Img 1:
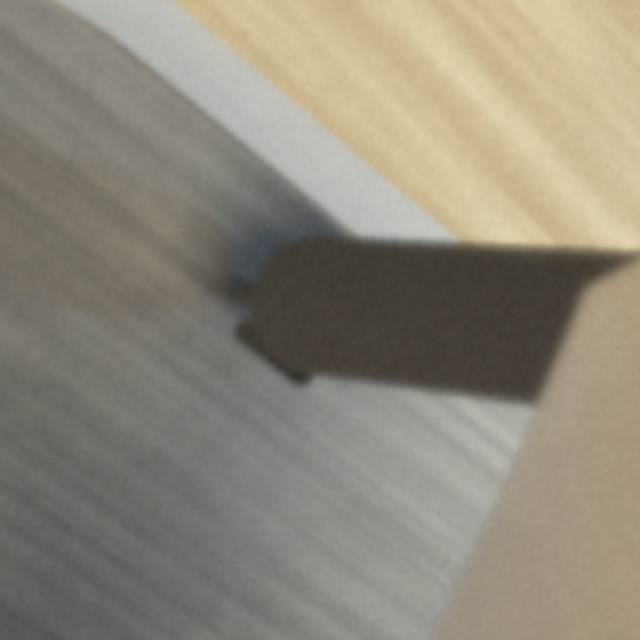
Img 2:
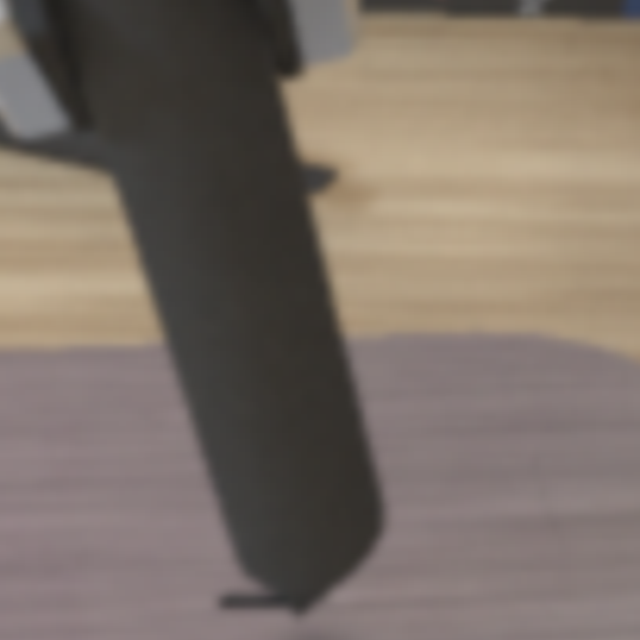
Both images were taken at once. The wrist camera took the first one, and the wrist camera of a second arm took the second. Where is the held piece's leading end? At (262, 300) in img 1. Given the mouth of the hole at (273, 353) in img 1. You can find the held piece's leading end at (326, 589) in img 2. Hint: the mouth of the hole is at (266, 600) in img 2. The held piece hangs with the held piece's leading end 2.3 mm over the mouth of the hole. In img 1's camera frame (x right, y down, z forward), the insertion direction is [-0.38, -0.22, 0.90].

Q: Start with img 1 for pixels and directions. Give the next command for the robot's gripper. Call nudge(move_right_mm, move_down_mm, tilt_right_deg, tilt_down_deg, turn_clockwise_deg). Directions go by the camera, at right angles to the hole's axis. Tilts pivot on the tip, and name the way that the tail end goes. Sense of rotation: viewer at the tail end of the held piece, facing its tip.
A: nudge(0.8, 3.8, -24, 4, 31)
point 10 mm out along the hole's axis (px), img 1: (301, 383)
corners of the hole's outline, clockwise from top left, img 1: (244, 318), (314, 371), (302, 387), (232, 334)
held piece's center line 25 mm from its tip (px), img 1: (522, 324)
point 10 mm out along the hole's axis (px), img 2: (274, 461)
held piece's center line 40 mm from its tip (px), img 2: (197, 135)
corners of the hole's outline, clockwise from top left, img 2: (220, 596), (310, 592), (313, 604), (222, 608)
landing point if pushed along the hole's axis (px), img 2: (324, 619)
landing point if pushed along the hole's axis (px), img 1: (256, 294)

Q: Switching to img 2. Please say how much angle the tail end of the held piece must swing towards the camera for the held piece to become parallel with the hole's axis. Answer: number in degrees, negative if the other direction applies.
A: -21

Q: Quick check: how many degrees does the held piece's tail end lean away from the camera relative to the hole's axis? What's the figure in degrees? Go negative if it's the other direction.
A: -21

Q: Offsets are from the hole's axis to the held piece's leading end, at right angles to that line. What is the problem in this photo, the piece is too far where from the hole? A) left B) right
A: B
